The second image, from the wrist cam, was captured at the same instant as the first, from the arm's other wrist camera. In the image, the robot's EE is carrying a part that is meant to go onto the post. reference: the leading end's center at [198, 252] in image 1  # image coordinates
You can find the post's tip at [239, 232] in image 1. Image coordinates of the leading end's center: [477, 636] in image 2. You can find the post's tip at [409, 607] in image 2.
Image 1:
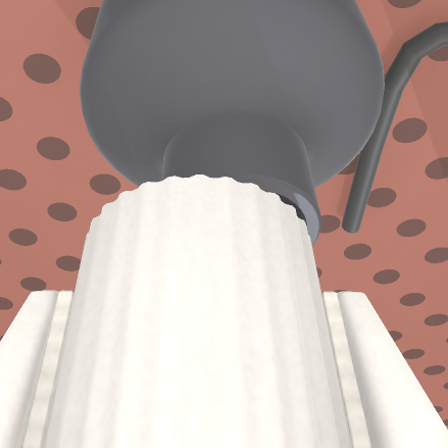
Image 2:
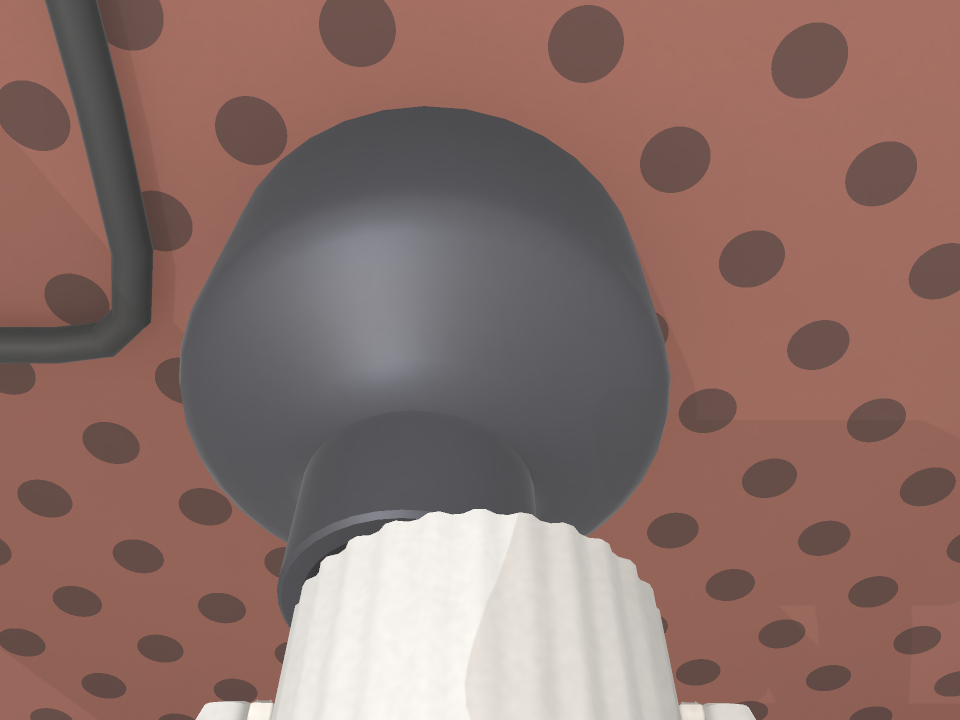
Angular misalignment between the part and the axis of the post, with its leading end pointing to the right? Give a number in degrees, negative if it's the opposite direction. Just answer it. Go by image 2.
0
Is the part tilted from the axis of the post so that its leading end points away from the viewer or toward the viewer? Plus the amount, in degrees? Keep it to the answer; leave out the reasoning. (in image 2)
1° toward
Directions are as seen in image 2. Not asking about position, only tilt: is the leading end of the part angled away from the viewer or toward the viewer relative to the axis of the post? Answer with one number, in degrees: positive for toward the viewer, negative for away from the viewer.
1
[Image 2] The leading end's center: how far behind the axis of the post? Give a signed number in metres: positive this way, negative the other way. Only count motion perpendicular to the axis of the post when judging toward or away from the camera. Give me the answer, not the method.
-0.001
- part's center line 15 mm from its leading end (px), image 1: [197, 371]
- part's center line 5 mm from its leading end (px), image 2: [476, 692]
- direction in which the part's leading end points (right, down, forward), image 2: [0.00, -0.60, 0.80]
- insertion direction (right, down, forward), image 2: [0.00, -0.58, 0.81]
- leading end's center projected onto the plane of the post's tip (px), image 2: [477, 606]
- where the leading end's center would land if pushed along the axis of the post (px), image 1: [198, 233]
